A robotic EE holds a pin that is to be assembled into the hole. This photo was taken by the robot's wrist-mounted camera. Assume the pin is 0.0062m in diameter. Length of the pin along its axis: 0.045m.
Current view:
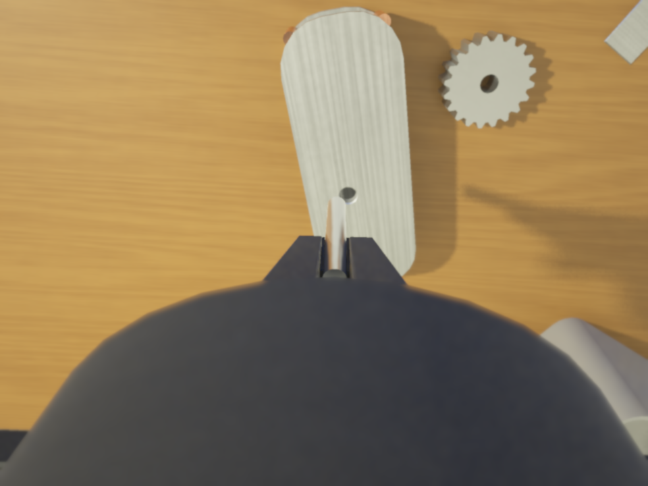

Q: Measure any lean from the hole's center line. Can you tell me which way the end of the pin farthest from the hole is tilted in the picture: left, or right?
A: Left

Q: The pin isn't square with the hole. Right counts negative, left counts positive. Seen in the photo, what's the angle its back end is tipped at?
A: 2.1°

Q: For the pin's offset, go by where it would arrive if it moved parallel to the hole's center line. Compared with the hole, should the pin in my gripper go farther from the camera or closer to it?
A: It should go farther from the camera.

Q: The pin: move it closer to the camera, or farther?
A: Farther

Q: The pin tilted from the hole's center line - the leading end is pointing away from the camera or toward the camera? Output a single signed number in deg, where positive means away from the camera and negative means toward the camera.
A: 2.9

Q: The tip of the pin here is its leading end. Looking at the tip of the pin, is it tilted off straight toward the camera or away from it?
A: Away
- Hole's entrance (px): (348, 195)
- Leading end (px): (336, 204)
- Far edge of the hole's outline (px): (348, 203)
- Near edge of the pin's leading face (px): (335, 196)
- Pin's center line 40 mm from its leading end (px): (334, 267)
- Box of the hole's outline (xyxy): [339, 187, 356, 203]
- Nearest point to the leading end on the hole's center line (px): (352, 236)
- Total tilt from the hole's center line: 3.6 degrees
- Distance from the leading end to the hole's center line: 14.4 mm
